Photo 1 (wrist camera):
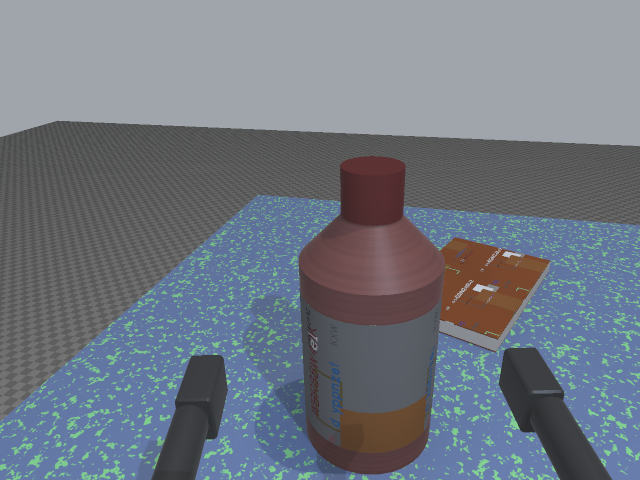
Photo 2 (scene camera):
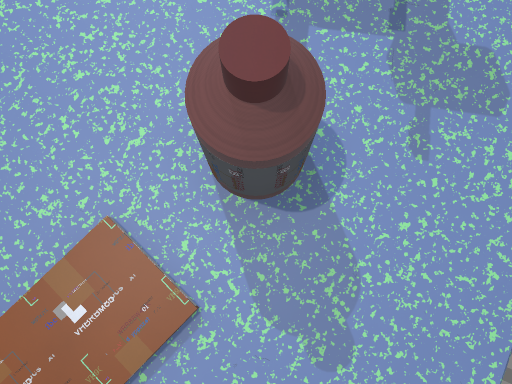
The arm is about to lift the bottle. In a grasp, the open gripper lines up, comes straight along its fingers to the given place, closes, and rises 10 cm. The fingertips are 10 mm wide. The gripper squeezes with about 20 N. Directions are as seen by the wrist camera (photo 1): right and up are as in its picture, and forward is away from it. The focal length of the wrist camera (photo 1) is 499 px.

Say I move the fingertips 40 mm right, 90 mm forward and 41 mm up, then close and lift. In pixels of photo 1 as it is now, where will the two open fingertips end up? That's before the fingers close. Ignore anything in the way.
(353, 228) and (517, 224)

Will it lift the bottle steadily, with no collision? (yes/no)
no
